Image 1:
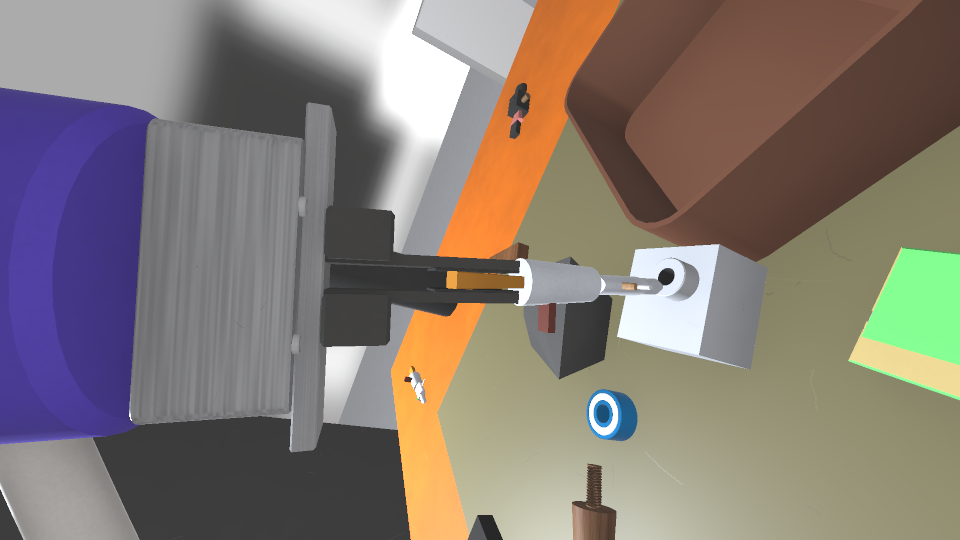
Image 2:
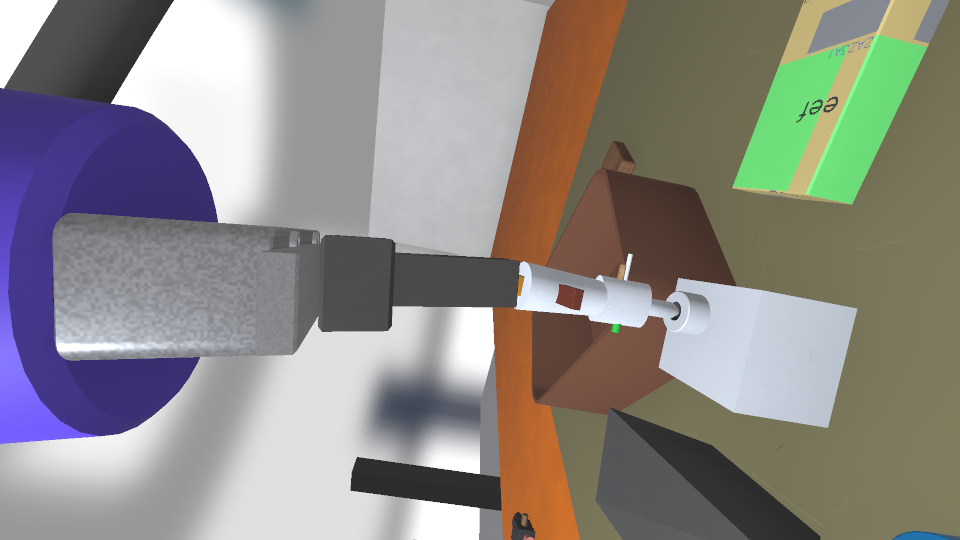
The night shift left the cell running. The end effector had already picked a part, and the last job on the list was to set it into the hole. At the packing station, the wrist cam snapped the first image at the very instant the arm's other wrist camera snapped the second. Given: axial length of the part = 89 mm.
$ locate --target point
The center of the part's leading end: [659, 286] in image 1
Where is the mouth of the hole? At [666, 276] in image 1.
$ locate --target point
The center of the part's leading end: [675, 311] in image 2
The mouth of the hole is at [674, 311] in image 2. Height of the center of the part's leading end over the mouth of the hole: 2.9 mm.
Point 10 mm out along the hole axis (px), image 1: [649, 269]
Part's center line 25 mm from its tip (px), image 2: [622, 302]
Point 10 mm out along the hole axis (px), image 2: [651, 306]
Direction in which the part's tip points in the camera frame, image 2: [0.94, 0.16, 0.31]
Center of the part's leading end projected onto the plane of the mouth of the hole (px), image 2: [683, 312]
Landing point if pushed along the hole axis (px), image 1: [664, 288]

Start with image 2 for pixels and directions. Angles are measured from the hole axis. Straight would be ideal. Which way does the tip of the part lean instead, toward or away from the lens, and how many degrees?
Away from the lens, 13.4°

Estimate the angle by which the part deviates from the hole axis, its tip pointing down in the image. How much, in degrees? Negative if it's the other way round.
-0.7

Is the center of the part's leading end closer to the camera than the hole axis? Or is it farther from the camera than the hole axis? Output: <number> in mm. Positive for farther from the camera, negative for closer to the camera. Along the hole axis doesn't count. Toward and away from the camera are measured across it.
-5

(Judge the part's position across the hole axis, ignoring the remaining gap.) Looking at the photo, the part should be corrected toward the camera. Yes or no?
No

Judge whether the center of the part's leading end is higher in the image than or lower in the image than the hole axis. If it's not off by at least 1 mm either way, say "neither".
neither

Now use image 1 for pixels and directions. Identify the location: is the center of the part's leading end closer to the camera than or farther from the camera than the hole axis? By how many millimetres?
2 mm closer

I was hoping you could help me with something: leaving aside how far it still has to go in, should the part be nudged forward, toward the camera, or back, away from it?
back
